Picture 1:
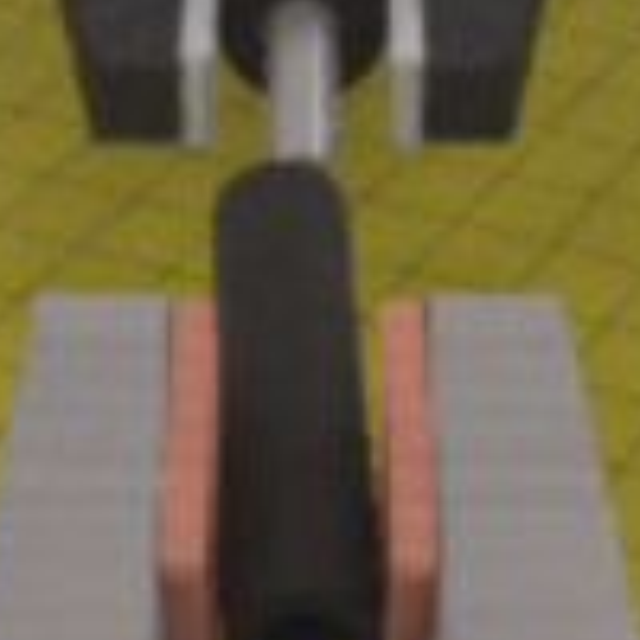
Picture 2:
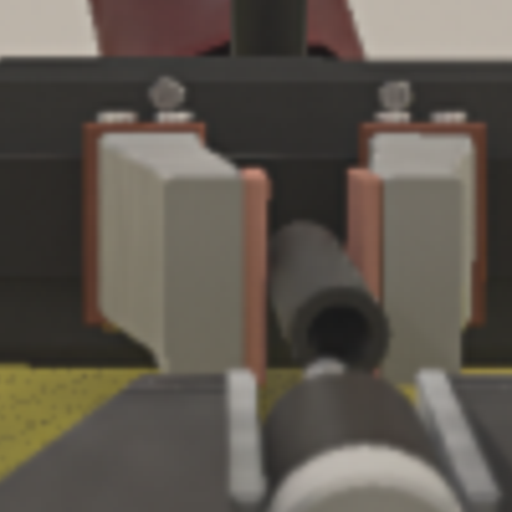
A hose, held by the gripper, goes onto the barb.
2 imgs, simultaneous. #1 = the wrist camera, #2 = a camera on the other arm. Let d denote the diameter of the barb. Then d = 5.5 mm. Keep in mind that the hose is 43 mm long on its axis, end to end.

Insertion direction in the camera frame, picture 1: [0.00, -0.60, 0.80]
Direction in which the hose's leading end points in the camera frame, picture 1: [-0.04, -0.62, 0.78]
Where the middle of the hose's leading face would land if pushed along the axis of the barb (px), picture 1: (280, 151)
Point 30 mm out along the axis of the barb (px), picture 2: (311, 313)
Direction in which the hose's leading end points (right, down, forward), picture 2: [0.05, 0.17, -0.98]
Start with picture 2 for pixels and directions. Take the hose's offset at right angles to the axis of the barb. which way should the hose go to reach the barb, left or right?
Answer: left
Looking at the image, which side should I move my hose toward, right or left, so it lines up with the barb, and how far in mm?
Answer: Left, 1.5 mm
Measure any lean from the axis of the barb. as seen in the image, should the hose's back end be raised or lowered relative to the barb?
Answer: it should be raised.
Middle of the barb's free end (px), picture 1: (302, 181)
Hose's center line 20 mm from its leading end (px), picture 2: (320, 299)
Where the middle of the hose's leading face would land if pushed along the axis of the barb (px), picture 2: (345, 357)
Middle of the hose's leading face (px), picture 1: (279, 216)
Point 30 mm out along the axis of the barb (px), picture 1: (303, 436)
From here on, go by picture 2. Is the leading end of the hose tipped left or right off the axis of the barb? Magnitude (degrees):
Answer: 2° right
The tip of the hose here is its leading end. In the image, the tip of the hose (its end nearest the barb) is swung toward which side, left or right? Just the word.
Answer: right
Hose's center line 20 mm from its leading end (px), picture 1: (290, 397)
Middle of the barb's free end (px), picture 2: (327, 384)
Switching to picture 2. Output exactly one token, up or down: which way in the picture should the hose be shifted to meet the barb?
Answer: down
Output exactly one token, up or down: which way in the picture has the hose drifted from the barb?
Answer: up
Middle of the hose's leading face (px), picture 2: (340, 336)
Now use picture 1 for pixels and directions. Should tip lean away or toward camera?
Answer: away
